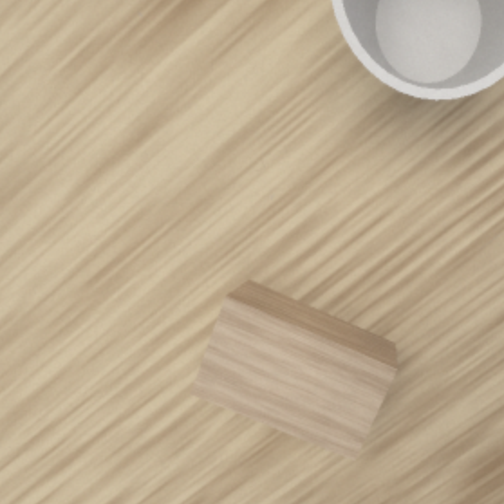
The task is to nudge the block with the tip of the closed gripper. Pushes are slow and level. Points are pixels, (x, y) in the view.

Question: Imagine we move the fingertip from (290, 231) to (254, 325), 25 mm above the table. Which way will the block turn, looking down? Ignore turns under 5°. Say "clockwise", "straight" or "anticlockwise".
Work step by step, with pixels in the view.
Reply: In the view, it goes mostly down.
The center of mass is at (300, 366).
The push's line passes left of the center of mass.
Pushing down, left of the center of mass, turns it counterclockwise.
Answer: anticlockwise
